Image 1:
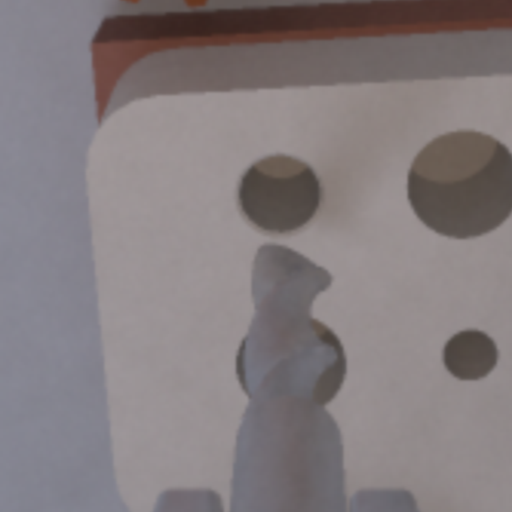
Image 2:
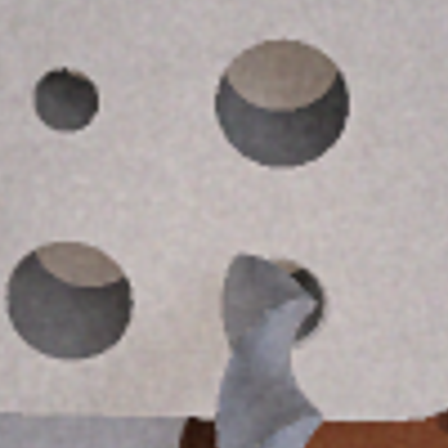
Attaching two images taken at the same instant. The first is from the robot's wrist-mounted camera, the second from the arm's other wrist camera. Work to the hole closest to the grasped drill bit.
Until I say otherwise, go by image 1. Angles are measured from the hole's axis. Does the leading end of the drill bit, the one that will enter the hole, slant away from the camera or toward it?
away
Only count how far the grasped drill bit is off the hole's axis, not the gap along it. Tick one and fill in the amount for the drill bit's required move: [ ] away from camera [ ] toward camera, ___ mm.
Toward camera, 7.1 mm
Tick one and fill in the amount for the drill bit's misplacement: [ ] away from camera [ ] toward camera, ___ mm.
Away from camera, 7.1 mm
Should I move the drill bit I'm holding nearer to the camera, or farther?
I should move it nearer.
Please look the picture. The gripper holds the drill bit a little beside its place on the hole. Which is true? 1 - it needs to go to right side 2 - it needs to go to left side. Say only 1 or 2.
2
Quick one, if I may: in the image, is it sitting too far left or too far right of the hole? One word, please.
right
